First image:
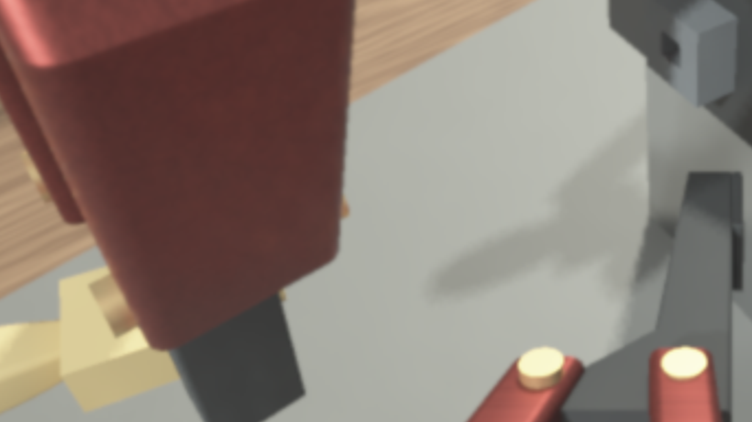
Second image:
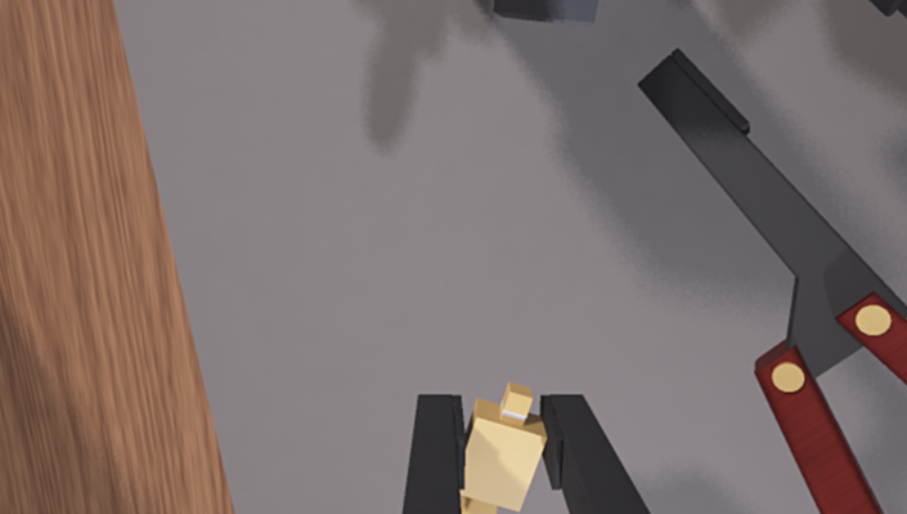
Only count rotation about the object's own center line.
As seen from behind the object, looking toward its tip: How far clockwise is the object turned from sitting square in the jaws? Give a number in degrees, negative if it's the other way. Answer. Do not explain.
-5
